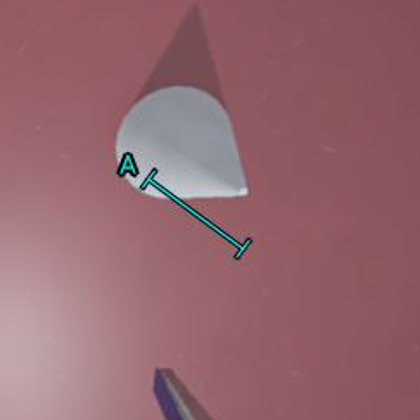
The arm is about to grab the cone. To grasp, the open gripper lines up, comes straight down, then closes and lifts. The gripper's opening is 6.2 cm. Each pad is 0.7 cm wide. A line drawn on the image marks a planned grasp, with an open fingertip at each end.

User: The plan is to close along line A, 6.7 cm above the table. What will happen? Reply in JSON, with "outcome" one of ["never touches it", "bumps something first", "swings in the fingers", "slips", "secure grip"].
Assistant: {"outcome": "never touches it"}
